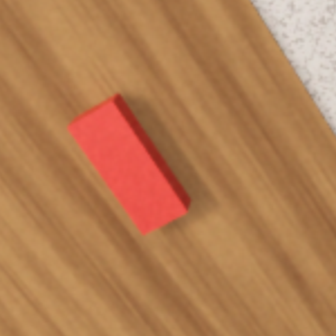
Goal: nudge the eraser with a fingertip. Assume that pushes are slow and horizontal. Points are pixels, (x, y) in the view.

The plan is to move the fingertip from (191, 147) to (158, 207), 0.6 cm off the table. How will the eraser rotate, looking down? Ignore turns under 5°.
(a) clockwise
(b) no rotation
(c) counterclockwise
a

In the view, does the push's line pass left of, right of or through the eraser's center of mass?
Right of it

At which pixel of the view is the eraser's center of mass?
(131, 164)

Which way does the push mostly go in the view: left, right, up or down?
down
